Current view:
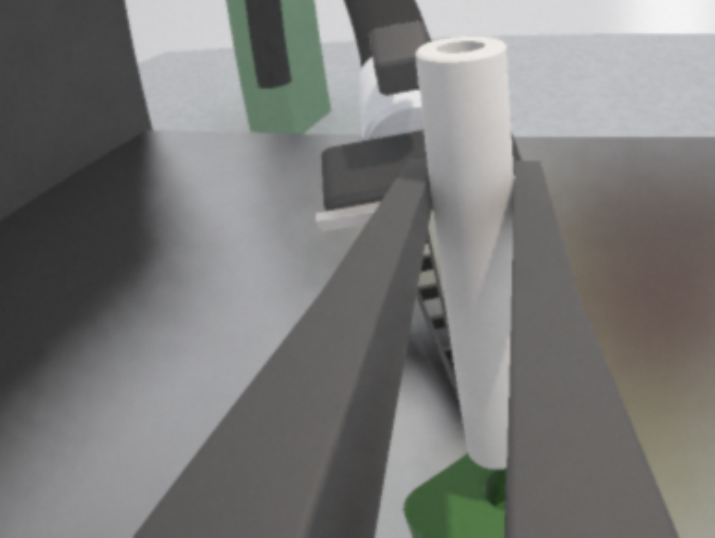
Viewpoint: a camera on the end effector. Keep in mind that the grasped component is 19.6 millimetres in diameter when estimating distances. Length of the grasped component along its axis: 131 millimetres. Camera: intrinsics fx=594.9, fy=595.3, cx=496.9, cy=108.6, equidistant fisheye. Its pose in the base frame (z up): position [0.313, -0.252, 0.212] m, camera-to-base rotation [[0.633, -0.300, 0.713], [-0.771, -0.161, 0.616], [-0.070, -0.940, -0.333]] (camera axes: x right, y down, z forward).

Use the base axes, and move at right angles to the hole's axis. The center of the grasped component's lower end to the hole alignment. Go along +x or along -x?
+x
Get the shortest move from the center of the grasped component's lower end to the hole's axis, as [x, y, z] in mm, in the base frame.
[1.4, -3.2, 0.0]
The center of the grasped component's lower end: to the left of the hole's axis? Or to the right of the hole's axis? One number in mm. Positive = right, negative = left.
-3
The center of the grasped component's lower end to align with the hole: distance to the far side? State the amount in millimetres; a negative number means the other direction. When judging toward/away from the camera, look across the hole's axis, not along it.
-1
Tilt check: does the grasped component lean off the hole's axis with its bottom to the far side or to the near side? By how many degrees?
1 deg to the far side
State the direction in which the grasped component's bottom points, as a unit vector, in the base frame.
[0.00, 0.01, -1.00]
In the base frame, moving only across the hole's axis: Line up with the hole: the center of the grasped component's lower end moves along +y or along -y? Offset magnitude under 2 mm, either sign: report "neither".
-y
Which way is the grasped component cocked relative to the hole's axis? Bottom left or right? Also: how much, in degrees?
1 deg left
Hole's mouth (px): (511, 485)
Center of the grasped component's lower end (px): (497, 445)
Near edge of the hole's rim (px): (514, 508)
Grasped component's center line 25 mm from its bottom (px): (492, 396)
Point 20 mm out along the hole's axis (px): (508, 453)
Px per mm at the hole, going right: 2.9
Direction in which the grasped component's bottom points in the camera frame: [0.06, 0.94, 0.34]
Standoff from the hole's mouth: 23 mm
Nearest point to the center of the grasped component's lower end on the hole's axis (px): (507, 447)
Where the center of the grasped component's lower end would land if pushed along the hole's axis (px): (501, 483)
